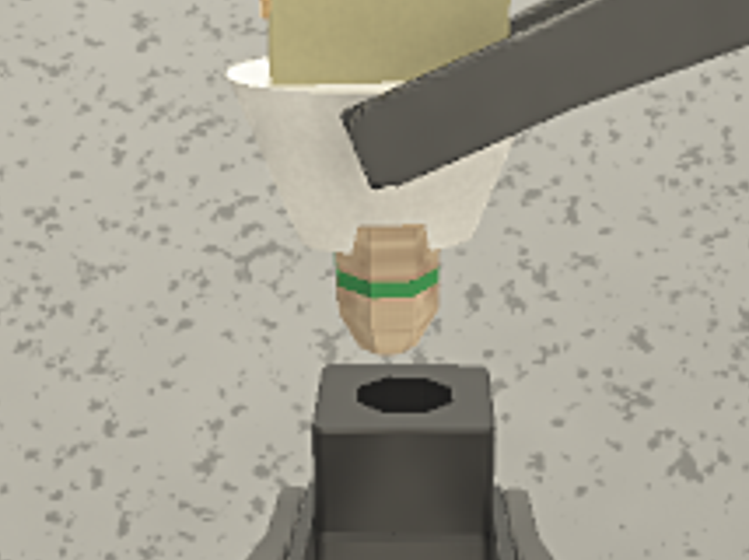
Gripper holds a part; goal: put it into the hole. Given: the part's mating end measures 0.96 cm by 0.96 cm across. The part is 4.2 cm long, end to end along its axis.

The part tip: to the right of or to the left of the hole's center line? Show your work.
Tip at (386, 340), hole at (404, 394)
Gap along the axis ≈ 10.5 mm
Pushed straight in, it lands at (386, 437)
Its miss has a component of 17.7 px left
Scale that way ≈ 9.43 px/mm
Offset = 17.7 / 9.43 = 1.9 mm
Answer: left

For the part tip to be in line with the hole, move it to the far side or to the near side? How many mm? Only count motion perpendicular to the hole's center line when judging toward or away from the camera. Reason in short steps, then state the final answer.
Tip at (386, 340), hole at (404, 394)
Gap along the axis ≈ 10.5 mm
Pushed straight in, it lands at (386, 437)
Its miss has a component of 42.4 px to the near side
Scale that way ≈ 3.72 px/mm
Offset = 42.4 / 3.72 = 11.4 mm
Answer: 11.4 mm to the far side

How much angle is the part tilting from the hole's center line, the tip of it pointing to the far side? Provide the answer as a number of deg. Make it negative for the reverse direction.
9
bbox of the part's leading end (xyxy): [357, 326, 416, 355]
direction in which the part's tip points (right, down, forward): [-0.02, 0.81, 0.58]
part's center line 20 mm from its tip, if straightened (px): (386, 135)
